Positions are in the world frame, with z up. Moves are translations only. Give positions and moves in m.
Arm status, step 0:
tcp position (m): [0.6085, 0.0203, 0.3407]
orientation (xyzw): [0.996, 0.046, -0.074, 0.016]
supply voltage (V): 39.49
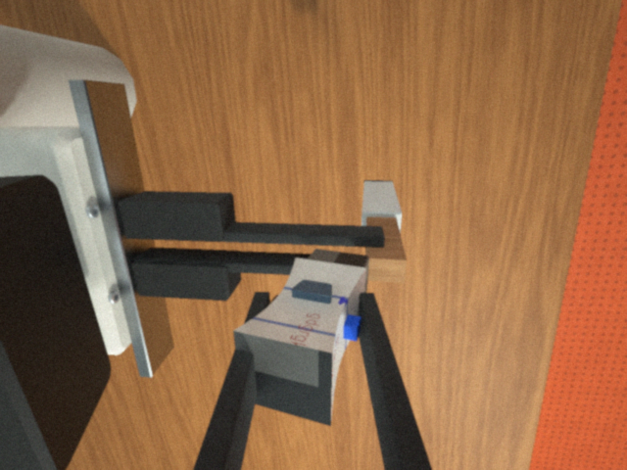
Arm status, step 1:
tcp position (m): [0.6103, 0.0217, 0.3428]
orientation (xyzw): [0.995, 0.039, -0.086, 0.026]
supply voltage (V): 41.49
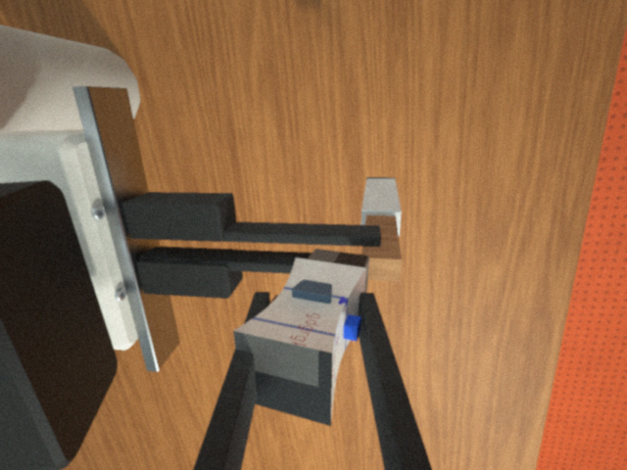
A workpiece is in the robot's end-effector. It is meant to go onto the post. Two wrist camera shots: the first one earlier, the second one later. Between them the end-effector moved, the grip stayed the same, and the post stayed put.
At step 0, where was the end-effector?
[0.6085, 0.0203, 0.3407]
